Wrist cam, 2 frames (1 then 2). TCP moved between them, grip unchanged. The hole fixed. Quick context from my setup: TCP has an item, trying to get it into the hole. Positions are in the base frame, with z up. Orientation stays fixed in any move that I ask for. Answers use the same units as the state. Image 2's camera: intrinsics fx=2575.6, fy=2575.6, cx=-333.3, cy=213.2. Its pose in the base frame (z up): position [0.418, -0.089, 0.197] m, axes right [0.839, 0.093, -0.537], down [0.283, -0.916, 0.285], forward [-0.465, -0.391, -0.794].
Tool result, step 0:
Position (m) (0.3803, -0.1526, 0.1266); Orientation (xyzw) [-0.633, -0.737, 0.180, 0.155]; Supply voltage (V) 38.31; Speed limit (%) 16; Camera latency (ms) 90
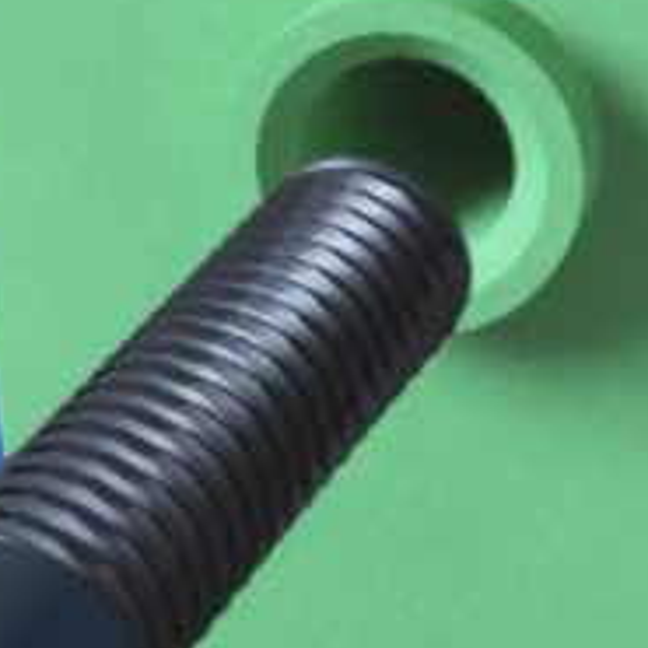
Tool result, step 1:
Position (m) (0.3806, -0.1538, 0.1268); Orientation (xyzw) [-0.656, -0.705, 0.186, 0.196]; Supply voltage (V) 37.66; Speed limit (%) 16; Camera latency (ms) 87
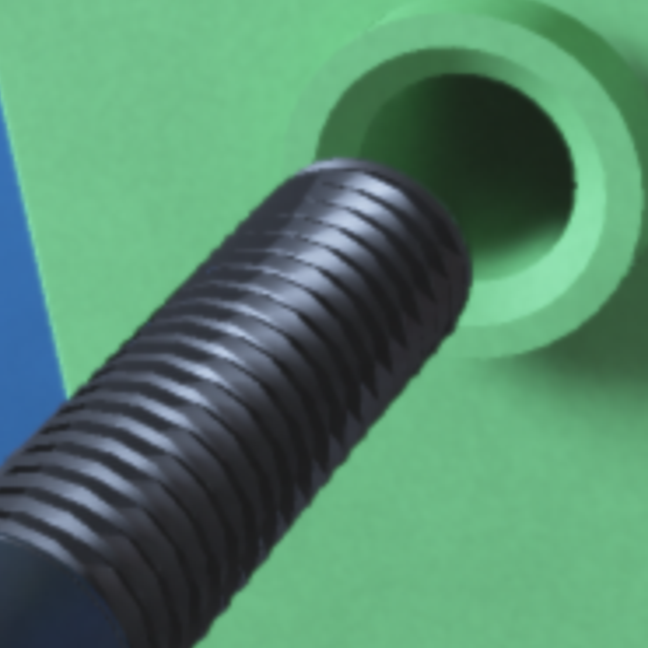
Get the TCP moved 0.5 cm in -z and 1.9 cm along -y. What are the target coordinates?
(0.3806, -0.1728, 0.1218)

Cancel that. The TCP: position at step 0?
(0.3803, -0.1526, 0.1266)

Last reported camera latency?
87 ms
